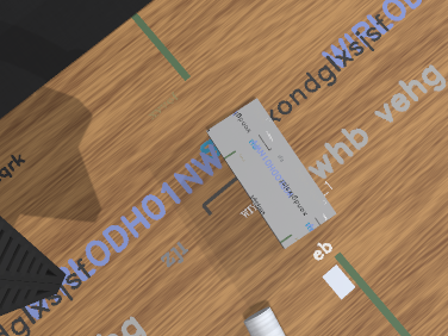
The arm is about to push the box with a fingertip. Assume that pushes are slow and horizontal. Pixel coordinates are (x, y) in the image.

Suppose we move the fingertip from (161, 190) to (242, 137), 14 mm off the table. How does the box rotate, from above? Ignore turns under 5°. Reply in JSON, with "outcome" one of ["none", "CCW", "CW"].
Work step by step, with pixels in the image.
In the image, it goes mostly right.
The center of mass is at (270, 173).
The push's line passes above the center of mass.
Pushing right, above the center of mass, turns it clockwise.
Answer: {"outcome": "CW"}
